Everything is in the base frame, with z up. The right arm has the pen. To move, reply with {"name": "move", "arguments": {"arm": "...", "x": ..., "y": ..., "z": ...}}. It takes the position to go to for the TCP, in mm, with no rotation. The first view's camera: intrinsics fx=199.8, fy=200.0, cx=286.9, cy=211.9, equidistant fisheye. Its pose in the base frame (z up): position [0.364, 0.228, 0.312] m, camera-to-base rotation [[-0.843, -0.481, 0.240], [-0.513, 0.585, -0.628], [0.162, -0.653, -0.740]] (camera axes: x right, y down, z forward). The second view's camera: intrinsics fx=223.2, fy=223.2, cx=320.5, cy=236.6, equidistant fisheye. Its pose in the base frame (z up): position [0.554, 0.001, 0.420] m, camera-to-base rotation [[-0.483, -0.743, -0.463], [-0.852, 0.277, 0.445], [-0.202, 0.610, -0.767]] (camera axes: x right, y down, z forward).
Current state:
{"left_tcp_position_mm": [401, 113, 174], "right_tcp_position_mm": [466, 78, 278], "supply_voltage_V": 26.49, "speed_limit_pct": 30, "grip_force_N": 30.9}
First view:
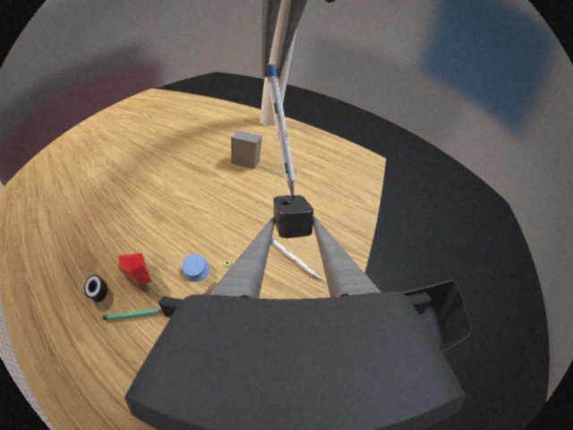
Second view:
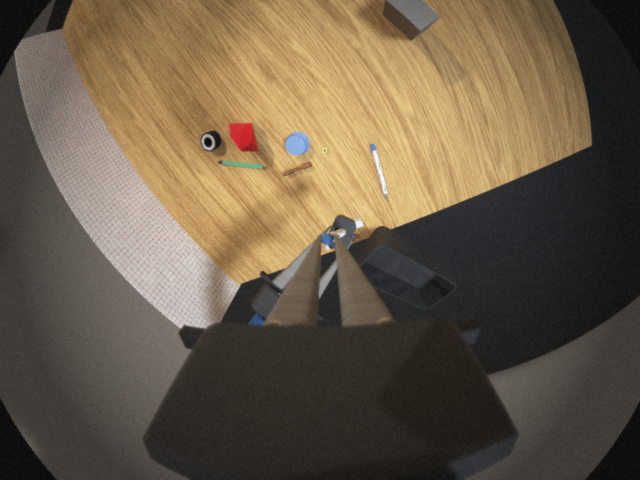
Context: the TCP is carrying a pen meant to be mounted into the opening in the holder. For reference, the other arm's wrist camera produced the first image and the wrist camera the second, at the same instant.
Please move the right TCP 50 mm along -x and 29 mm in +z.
{"name": "move", "arguments": {"arm": "right", "x": 416, "y": 78, "z": 307}}
